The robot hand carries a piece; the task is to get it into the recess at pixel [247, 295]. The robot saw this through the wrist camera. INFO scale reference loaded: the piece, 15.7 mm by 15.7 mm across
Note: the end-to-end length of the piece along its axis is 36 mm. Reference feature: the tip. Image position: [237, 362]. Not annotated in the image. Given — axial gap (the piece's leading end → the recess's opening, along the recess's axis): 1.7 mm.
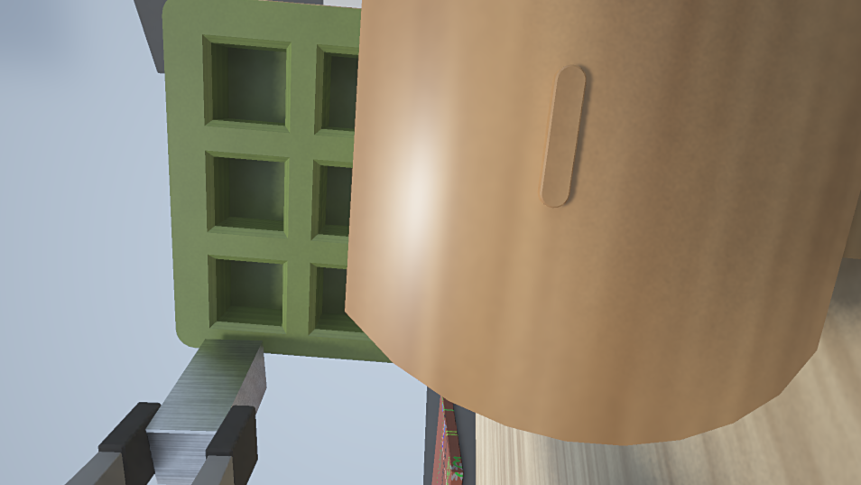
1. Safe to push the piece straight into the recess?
Not yet. Swing the piece's tail end 8° up in the image, pivoting on its tip. Turn it 3° clockwise, as seen from its tail end. Move the piece 4.1 mm right and 19.5 mm up in the image. Then push it straight in.

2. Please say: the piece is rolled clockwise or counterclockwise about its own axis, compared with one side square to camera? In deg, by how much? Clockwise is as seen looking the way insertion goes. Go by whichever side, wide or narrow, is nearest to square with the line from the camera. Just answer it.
28° counterclockwise
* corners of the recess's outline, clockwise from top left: [213, 260], [281, 265], [280, 328], [214, 323]
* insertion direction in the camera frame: [0.01, -0.27, 0.96]
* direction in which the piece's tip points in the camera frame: [0.00, -0.40, 0.92]
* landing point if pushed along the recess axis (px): [239, 360]
